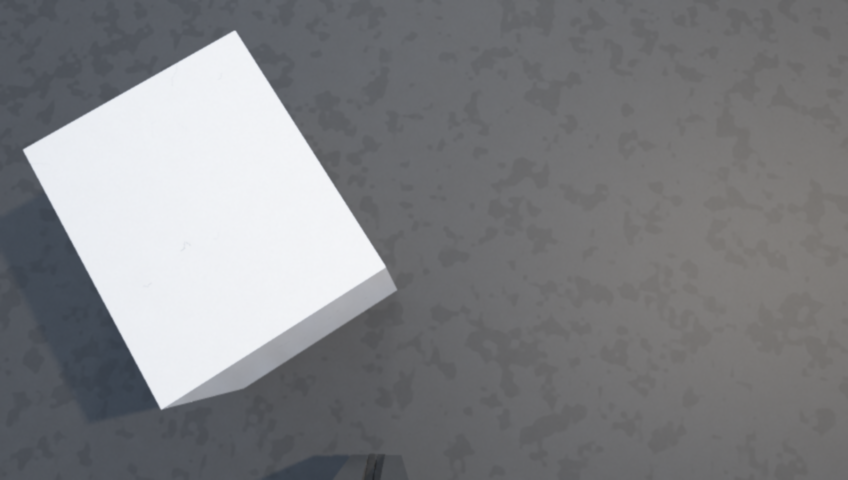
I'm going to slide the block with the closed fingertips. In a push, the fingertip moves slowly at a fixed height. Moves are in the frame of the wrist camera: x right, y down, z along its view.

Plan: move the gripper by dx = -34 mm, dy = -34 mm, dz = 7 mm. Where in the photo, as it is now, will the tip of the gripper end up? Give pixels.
(234, 312)

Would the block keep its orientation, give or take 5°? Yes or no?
No

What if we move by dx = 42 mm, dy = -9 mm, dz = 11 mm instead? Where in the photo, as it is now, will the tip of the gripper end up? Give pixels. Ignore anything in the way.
(552, 415)
